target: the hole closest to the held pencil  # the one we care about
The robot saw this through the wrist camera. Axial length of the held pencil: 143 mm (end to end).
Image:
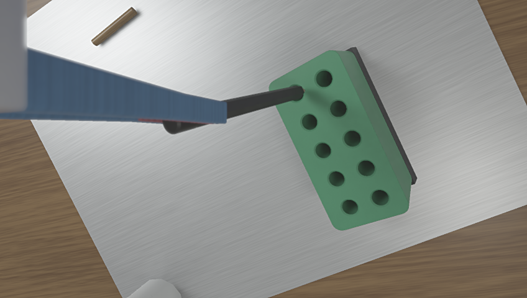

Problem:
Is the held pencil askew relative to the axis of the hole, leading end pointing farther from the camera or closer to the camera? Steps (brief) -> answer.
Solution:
If it were straight, the held pencil would be seen about 18° from end-on
It's seen about 22° from end-on
Its back end leans 22 - 18 = 4° farther from the camera, so its leading end points closer to the camera
Answer: Closer

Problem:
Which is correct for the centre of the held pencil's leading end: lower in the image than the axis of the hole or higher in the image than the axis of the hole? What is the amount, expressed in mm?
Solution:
Higher, 0.3 mm

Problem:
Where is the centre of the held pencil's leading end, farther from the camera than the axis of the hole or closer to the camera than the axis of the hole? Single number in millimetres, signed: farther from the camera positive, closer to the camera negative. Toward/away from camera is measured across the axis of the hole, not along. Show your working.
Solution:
Leading end at (304, 90), hole at (295, 93)
Gap along the axis ≈ 0.2 mm
Pushed straight in, it lands at (304, 90)
Its miss has a component of 9.8 px closer to the camera
Scale that way ≈ 1.28 px/mm
Offset = 9.8 / 1.28 = 7.7 mm
Answer: -7.7

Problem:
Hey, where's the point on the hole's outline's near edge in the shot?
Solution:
(302, 91)

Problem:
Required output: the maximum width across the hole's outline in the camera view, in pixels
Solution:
16 px

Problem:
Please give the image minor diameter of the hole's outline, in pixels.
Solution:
15 px

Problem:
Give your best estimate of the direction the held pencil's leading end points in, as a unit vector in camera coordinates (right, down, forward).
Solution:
[0.48, -0.22, 0.85]

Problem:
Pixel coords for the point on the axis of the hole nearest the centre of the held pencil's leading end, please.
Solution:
(295, 93)

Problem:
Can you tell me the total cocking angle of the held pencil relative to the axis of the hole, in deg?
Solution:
5°
